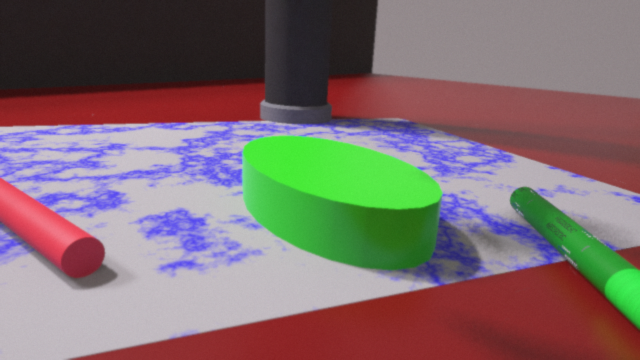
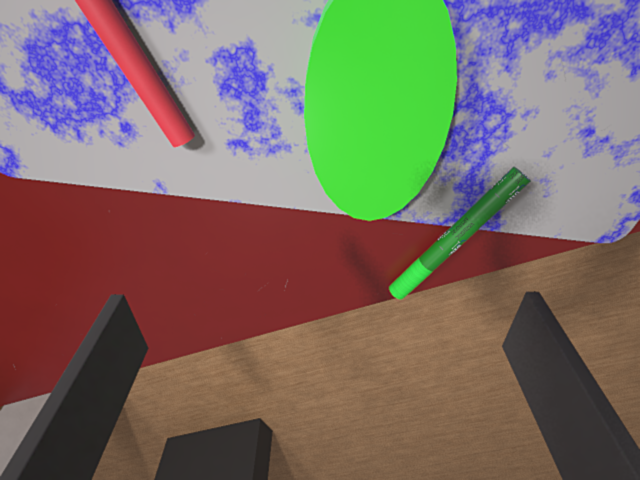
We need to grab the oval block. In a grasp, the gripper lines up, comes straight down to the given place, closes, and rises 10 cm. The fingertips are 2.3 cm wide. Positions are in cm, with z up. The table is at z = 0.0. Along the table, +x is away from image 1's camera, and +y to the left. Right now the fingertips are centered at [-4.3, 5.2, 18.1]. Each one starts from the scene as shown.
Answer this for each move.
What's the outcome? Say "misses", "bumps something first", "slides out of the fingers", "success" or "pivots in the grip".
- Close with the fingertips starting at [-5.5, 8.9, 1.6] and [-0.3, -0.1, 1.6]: bumps something first
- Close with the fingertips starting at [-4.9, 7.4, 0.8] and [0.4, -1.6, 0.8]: success
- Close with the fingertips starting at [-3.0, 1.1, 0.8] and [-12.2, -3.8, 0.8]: bumps something first
